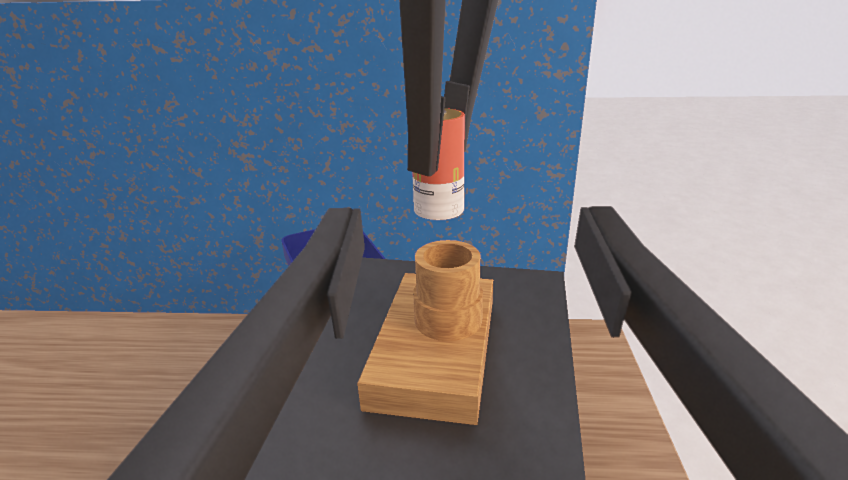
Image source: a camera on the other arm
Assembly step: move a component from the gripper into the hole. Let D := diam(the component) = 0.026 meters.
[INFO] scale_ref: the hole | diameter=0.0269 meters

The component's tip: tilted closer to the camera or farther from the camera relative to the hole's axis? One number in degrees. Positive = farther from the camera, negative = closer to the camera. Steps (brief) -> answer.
Tip at (438, 209)
20 mm back along its center line: (438, 173)
If it were straight, that would be at (438, 173)
The difference has a component of 0.0 px farther from the camera
At about 0.69 px/mm, that's 0.0 / 0.69 = 0.0 mm
Its upper end leans asin(0.0 / 20) = 0° that way
So: 0
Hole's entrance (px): (447, 255)
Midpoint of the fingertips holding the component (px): (438, 159)
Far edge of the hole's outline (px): (447, 243)
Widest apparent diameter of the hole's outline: 49 px
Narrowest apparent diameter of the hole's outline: 24 px
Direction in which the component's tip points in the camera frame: [0.02, 0.88, 0.47]
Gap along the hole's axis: 26.4 mm
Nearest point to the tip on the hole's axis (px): (447, 211)
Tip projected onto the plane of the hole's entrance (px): (439, 253)
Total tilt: 0°
